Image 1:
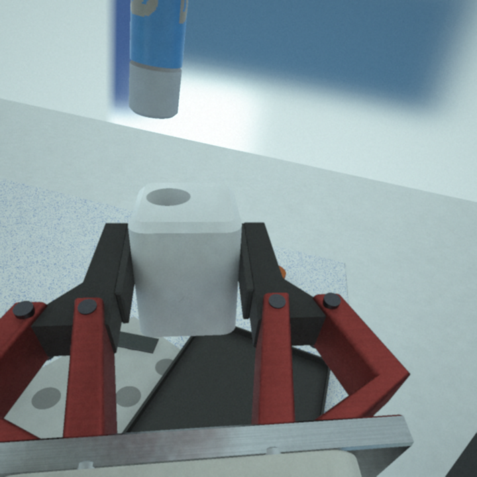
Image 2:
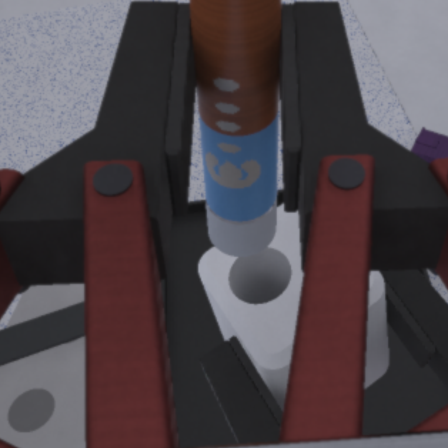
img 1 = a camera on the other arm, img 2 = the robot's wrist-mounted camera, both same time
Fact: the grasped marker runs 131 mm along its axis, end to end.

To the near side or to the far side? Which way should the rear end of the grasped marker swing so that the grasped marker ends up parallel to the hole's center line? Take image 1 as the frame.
far side

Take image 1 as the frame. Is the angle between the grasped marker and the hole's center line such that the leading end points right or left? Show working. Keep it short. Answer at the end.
Leading end at [153, 112]
20 mm back along its center line: [158, 32]
If it were straight, that would be at [148, 30]
The difference has a component of 9.5 px right
At about 4.05 px/mm, that's 9.5 / 4.05 = 2.3 mm
Its rear end leans asin(2.3 / 20) = 7° that way, so its leading end points left
Final answer: left

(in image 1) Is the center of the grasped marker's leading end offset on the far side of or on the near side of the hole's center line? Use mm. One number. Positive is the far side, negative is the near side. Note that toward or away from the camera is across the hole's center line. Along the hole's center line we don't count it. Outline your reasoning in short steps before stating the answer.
Image 1: leading end at [153, 112], hole at [168, 196]
Image 2: leading end at [242, 230], hole at [260, 274]
Let g be the gap along the axis, d the offset away from image 1's camera, and s the offset to the right in image 1
s ≈ -3.0 mm
In image 1 it looks 23.6 mm out along the axis: 0.92 g + 0.4 d + 0.01 s = 23.6
In image 2 it looks 9.4 mm out along the axis: 0.51 g + 0.8 d + 0.33 s = 9.4
Solving: g = 27.7 mm, d = -4.7 mm
Final answer: -4.7
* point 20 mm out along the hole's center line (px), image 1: [165, 136]
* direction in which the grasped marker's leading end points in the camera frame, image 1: [-0.18, 0.82, 0.54]
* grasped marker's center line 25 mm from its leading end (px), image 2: [240, 151]
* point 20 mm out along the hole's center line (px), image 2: [246, 227]
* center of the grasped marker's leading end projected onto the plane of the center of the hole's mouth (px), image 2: [261, 297]
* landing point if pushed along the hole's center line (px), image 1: [159, 202]

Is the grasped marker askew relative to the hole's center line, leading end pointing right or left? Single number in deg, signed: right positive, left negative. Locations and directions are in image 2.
-8
